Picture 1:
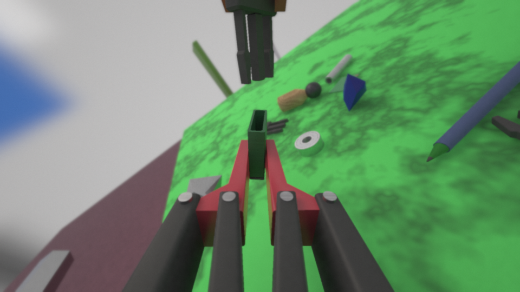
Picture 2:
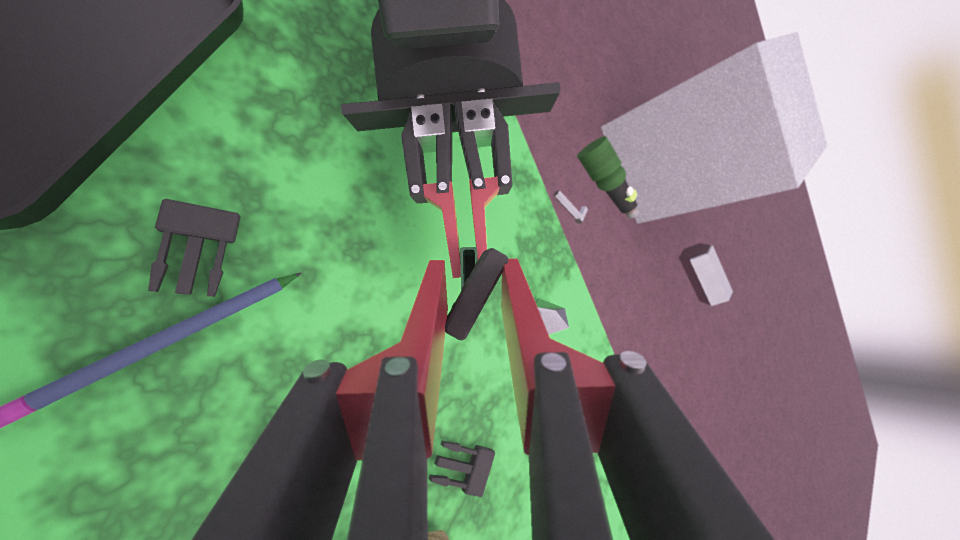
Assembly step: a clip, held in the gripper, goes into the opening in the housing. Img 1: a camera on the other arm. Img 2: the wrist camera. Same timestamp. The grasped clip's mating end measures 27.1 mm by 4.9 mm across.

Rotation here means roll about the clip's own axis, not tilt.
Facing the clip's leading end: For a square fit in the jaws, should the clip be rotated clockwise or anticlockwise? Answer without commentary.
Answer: clockwise

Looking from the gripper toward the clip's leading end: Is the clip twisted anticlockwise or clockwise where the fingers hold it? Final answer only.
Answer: clockwise
